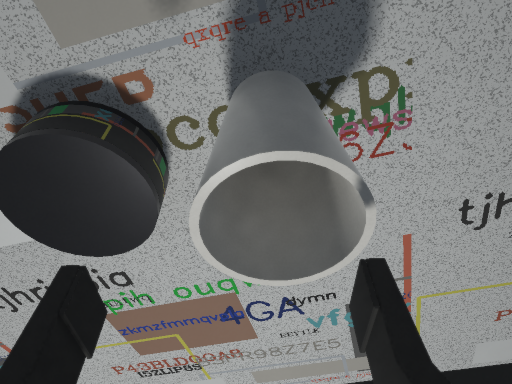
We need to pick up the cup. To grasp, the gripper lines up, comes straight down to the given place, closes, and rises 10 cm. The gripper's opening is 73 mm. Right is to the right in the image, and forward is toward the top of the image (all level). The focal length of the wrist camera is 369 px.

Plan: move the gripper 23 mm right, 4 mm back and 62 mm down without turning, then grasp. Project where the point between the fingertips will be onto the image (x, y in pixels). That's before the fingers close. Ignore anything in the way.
(288, 169)

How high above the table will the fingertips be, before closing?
57 mm

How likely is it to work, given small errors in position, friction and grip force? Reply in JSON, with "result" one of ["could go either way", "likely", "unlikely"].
{"result": "could go either way"}

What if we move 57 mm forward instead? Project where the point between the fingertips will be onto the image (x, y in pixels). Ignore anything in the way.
(209, 101)

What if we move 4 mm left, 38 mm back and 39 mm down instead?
(225, 265)
